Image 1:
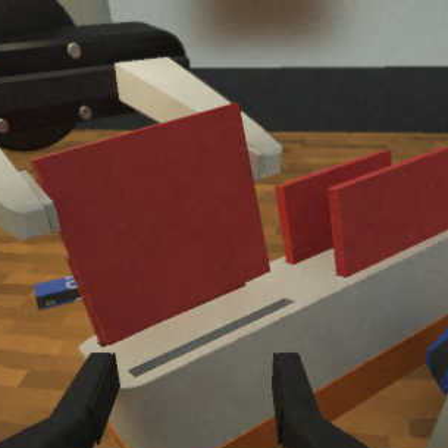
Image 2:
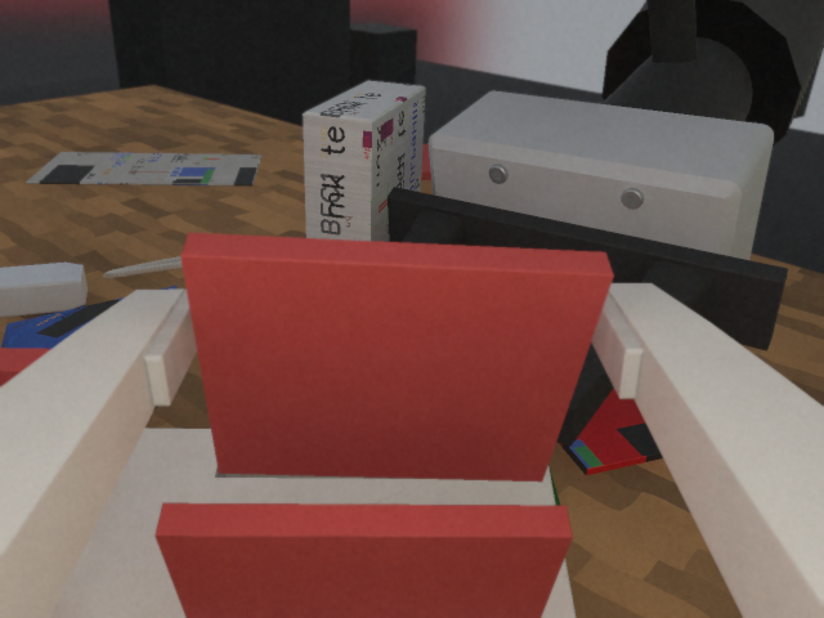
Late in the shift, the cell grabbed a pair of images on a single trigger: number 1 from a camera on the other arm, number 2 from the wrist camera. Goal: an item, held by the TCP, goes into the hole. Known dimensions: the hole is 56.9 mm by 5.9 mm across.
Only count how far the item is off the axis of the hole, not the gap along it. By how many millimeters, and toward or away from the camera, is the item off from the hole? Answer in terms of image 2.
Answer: 6.4 mm toward the camera.
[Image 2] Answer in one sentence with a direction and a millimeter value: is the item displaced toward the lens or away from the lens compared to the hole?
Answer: It is displaced 6.4 mm toward the lens.
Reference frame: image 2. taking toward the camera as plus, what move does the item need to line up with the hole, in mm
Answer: -6.4 mm
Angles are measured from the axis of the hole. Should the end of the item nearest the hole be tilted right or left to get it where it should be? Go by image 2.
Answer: right
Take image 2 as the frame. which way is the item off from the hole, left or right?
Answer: right
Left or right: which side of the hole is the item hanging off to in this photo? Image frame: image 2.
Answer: right
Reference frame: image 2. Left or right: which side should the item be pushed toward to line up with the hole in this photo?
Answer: left
